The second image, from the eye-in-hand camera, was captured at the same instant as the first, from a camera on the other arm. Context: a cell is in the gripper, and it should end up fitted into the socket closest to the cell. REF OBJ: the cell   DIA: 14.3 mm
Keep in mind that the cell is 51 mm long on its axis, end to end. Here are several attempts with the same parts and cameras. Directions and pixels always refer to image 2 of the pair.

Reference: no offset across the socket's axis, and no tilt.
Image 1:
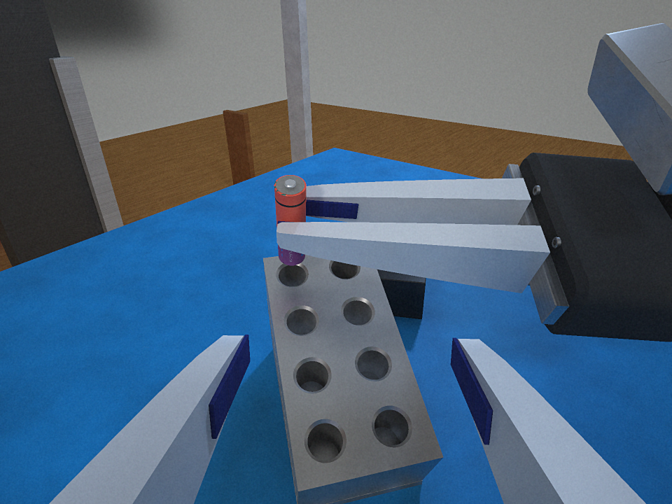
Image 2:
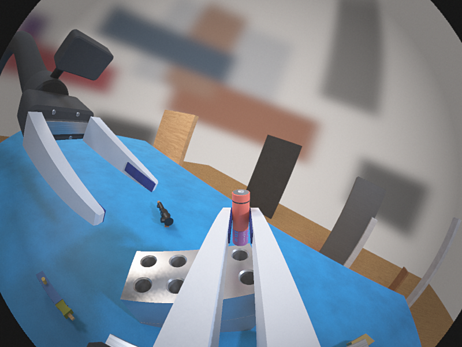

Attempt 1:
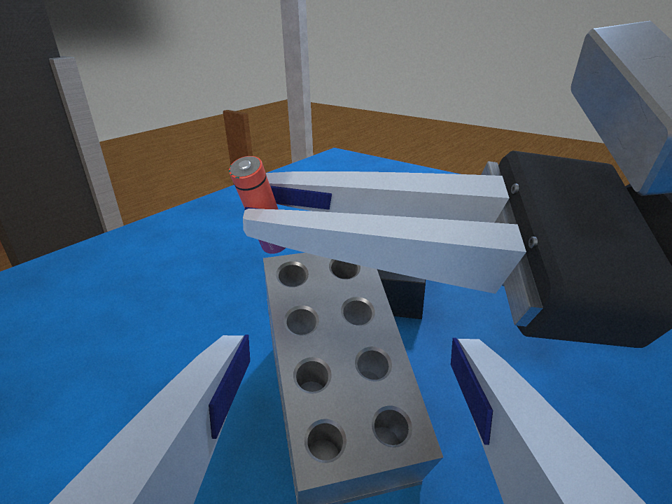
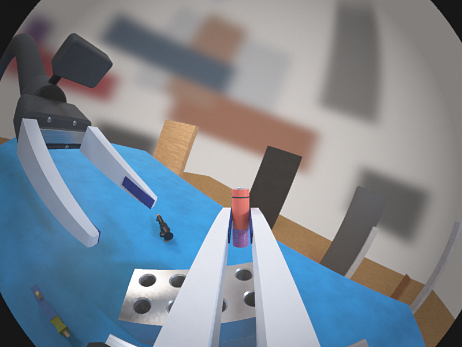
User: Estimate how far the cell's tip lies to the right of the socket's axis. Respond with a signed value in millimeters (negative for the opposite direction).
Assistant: -3.8
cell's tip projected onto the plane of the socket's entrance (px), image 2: (240, 268)
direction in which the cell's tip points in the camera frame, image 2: [0.01, 1.00, 0.00]
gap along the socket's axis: 29.9 mm

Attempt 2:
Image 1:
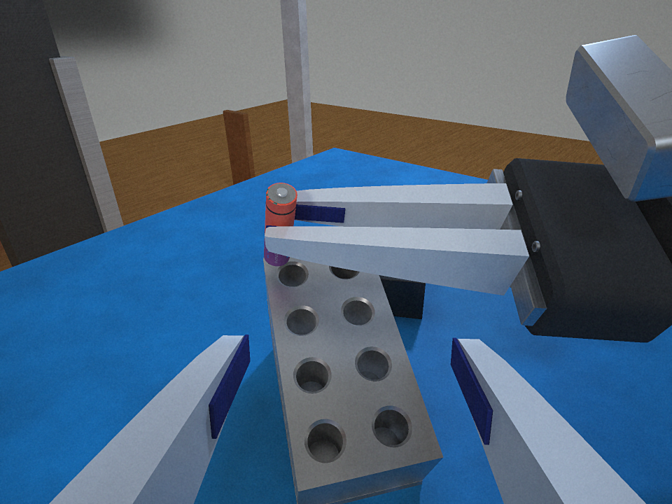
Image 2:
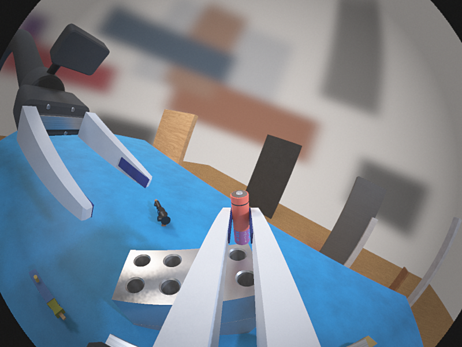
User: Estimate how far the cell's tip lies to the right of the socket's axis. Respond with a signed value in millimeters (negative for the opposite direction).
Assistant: 4.0
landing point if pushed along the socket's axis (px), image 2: (241, 248)
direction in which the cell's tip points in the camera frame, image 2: [0.06, 0.93, 0.36]
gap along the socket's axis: 10.3 mm

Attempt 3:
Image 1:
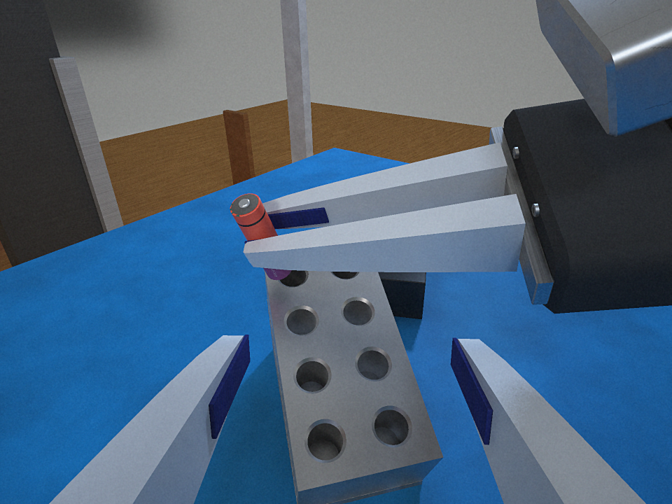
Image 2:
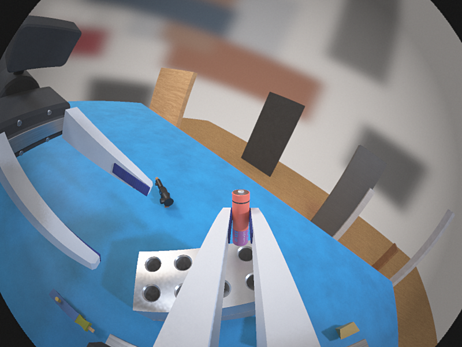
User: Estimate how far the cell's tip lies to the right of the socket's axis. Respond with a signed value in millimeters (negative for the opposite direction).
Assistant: -6.7
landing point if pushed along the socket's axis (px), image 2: (239, 248)
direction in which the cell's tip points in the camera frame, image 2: [0.00, 0.96, 0.27]
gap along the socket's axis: 11.8 mm

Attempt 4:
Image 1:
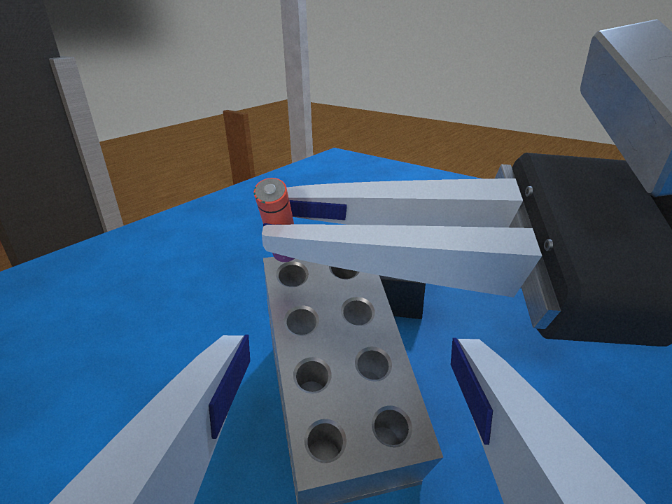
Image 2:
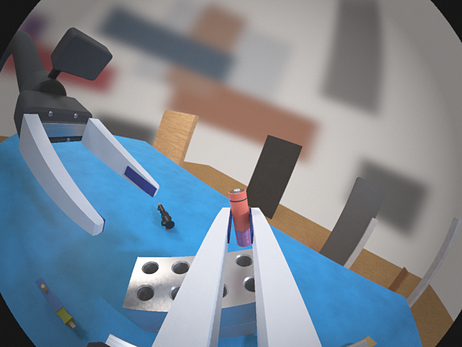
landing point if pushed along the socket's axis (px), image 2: (244, 258)
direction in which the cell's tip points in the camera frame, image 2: [0.14, 0.97, 0.17]
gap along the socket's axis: 20.0 mm
